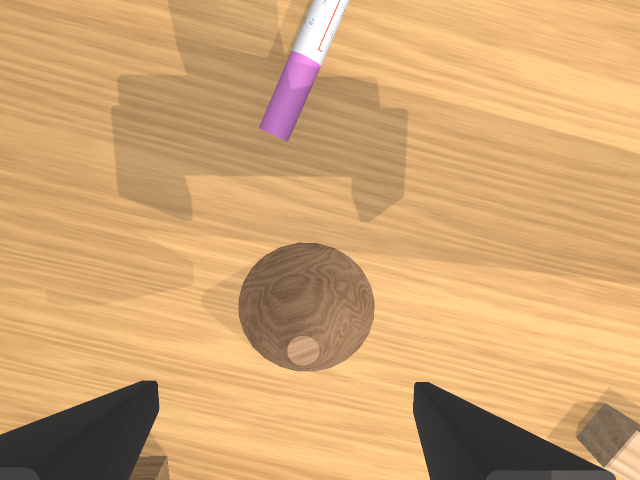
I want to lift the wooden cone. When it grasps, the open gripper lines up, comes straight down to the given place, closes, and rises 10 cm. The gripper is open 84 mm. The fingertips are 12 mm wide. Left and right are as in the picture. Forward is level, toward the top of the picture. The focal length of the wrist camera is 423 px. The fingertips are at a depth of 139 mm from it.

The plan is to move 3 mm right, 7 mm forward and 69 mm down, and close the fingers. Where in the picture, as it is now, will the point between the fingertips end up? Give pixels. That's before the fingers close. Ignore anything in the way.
(302, 304)

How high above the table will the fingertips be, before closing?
35 mm

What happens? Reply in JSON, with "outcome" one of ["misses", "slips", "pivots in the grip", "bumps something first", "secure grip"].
{"outcome": "slips"}

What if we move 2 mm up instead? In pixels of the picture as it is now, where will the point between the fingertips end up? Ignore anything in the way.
(285, 399)

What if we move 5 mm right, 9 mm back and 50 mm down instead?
(306, 352)
